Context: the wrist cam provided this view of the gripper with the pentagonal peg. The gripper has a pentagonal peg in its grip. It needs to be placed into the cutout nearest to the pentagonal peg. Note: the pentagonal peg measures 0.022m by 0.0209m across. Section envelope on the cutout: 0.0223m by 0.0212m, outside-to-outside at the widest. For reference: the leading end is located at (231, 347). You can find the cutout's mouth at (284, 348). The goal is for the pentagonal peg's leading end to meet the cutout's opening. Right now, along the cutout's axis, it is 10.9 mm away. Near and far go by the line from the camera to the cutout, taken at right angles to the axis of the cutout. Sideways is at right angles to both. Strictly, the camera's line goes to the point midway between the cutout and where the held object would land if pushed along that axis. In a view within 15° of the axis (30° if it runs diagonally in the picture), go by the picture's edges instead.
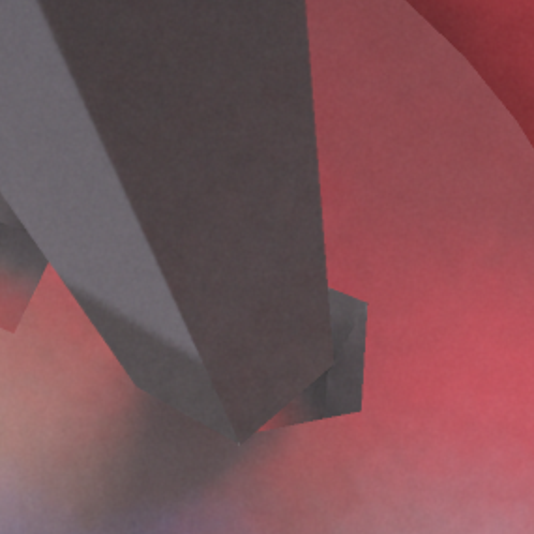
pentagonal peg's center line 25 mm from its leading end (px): (208, 283)
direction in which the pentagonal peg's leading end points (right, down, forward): [0.27, 0.22, 0.94]
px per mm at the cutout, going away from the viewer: 7.8
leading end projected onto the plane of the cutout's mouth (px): (222, 374)
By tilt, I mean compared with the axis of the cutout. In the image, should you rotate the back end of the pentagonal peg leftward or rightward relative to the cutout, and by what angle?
Rightward, 9°
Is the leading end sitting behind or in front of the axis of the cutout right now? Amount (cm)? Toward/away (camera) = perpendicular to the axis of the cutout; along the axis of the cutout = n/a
0.59 cm in front
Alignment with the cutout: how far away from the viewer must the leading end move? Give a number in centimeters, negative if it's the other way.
0.59
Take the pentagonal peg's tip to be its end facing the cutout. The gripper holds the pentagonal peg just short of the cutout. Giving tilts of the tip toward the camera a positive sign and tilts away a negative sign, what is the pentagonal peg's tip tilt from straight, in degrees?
-7°
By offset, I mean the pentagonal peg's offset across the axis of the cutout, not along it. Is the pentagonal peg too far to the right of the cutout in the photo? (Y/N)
N
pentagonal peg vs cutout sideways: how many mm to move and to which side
5.8 mm, right
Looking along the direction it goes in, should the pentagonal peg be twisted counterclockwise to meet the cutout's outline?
No.
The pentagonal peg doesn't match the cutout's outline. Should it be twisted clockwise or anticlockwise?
clockwise
